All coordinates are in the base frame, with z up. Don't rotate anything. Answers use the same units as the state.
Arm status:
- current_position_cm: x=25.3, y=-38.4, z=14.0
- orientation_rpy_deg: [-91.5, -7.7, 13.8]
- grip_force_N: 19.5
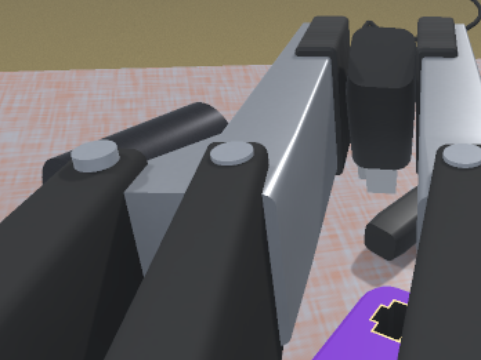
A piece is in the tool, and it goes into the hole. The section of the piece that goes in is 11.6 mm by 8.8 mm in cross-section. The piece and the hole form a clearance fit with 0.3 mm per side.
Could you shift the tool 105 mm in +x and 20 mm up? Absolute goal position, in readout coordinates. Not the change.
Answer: x=35.8, y=-38.4, z=16.0
